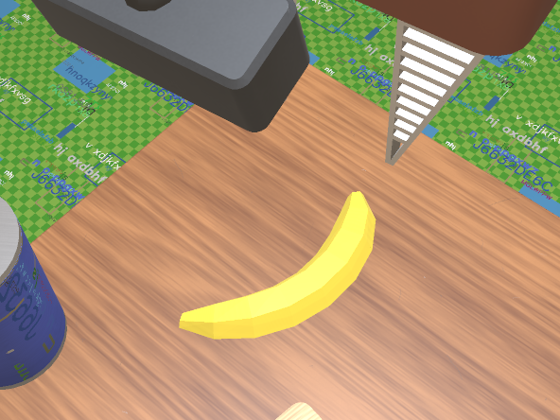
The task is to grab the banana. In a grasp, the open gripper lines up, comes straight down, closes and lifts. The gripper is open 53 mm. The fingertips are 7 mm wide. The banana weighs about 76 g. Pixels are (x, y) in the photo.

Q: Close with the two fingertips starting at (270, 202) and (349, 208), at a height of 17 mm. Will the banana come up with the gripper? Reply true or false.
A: false
